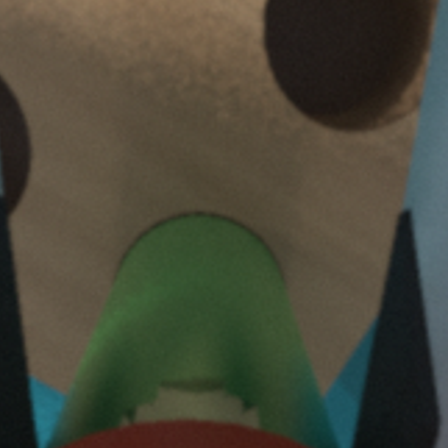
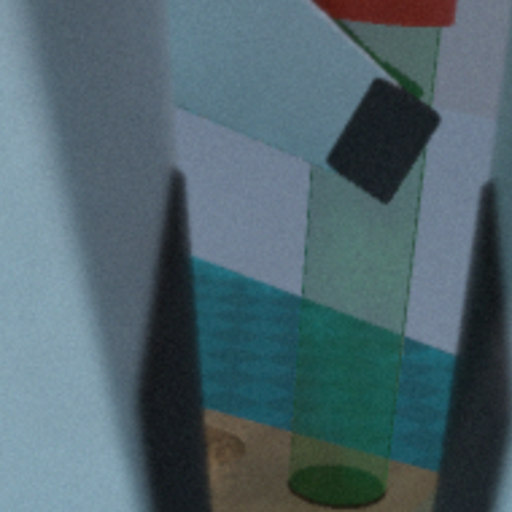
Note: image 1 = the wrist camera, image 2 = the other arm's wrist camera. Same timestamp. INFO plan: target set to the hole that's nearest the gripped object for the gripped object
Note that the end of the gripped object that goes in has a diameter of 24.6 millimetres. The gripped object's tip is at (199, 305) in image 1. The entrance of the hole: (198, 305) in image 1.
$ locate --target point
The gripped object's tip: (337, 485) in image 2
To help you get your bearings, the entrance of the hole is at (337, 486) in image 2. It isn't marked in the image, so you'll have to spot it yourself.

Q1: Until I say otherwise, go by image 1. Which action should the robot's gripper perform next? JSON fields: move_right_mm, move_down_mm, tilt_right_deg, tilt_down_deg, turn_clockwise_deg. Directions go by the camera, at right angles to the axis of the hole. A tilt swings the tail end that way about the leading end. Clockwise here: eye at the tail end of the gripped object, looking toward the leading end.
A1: {"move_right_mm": 0.0, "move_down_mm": 0.0, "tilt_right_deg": 0, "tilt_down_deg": 0, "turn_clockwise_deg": 0}
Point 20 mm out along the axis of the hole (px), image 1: (197, 336)
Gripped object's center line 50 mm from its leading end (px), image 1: (195, 403)
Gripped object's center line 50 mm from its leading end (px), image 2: (356, 287)
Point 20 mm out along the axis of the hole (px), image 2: (344, 411)
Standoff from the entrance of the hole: 0.2 mm
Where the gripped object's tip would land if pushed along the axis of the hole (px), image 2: (337, 486)
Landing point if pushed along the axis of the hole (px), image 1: (199, 305)
